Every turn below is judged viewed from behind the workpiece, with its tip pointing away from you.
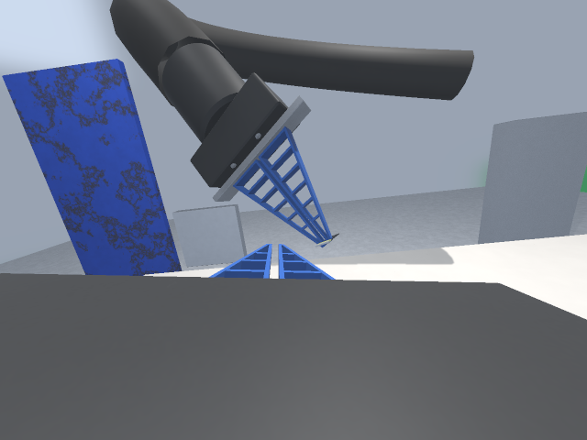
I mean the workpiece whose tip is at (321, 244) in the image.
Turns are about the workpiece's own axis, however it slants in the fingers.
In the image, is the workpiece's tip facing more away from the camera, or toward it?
toward

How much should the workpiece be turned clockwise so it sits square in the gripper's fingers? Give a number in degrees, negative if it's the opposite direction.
17.3

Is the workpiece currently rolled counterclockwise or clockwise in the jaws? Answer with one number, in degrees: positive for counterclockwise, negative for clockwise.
17.3
